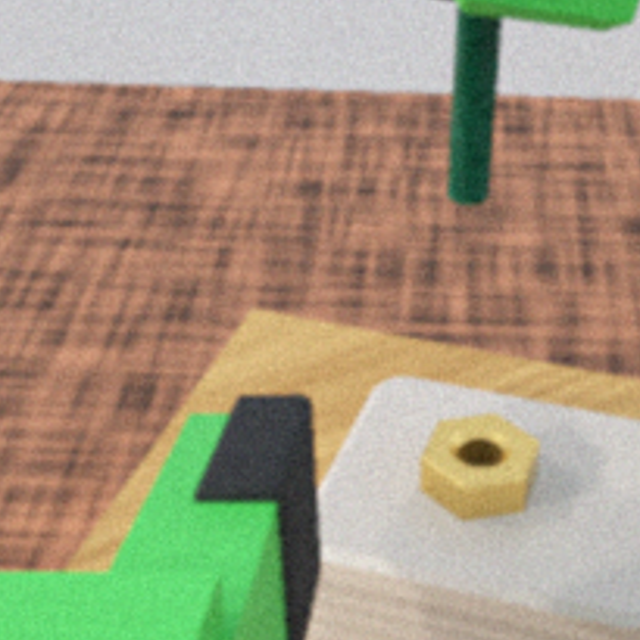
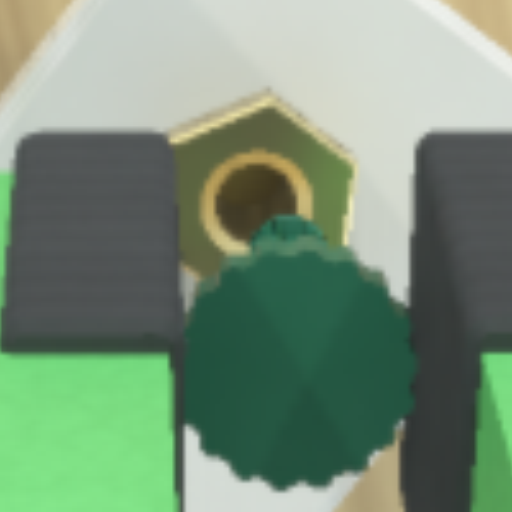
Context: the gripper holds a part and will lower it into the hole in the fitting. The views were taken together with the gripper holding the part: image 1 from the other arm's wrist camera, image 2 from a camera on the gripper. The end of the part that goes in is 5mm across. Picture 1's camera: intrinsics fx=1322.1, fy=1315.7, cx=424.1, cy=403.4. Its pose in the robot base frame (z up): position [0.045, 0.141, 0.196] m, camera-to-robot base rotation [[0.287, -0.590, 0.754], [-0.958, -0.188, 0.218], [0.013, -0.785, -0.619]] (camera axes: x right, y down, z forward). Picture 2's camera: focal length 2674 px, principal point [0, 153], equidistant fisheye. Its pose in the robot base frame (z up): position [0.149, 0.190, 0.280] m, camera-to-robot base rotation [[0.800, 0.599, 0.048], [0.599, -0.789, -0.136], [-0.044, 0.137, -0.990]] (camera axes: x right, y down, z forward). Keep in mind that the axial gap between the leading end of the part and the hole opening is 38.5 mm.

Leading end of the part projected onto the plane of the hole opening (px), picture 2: [255, 163]
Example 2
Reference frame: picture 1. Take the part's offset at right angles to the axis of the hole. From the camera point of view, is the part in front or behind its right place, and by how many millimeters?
In front, 1.4 mm
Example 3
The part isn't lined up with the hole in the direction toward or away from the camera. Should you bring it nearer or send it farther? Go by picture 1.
Farther
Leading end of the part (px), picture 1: [468, 195]
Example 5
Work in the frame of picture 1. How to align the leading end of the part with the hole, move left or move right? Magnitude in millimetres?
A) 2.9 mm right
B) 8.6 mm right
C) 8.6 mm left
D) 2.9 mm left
A
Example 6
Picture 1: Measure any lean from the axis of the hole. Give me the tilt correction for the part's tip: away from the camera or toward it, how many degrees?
Toward the camera, 3°
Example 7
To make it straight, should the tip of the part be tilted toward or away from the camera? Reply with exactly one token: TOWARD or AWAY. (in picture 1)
TOWARD
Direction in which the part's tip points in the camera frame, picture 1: [-0.03, 0.75, 0.66]
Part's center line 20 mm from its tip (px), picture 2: [292, 320]
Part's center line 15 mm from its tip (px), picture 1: [475, 74]
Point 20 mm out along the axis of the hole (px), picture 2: [272, 253]
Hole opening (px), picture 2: [257, 206]
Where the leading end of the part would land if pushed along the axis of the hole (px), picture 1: [458, 453]
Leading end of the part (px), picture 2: [288, 253]
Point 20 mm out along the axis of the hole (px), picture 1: [487, 323]
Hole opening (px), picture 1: [480, 447]
